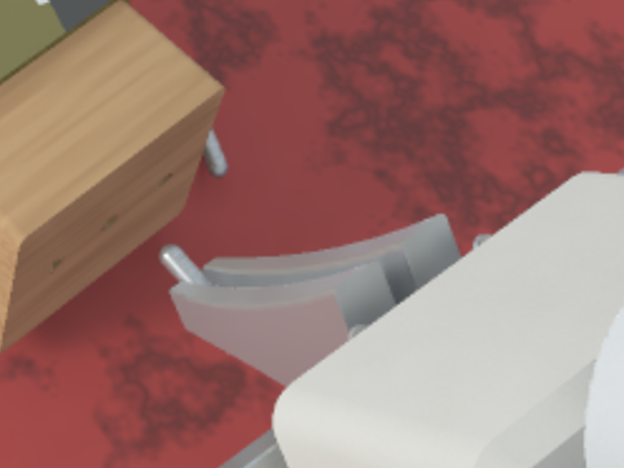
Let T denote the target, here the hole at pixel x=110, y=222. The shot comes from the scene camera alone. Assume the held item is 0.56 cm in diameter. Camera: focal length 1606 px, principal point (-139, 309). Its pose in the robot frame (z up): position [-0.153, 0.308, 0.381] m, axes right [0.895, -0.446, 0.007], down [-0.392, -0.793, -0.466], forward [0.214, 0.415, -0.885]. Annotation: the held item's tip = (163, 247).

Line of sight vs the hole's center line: 73.5°
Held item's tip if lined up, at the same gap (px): (156, 264)
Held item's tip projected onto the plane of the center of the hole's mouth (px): (117, 204)
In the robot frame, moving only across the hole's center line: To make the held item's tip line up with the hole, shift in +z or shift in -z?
-z
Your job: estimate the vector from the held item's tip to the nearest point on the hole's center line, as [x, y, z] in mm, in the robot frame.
[-0.6, -0.1, -7.7]
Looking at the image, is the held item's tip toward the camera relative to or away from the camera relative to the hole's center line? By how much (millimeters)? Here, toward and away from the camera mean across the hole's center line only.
Toward, 6.5 mm
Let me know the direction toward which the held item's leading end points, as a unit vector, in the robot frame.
[-0.23, 0.96, 0.18]
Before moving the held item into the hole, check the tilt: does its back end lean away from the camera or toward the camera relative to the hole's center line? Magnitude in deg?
Unclear from this view: probably between 0.0° and 28.0° away. I'd look again from closer, or from another side.
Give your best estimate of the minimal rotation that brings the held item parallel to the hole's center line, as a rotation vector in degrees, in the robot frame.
[-10, -2, 0]
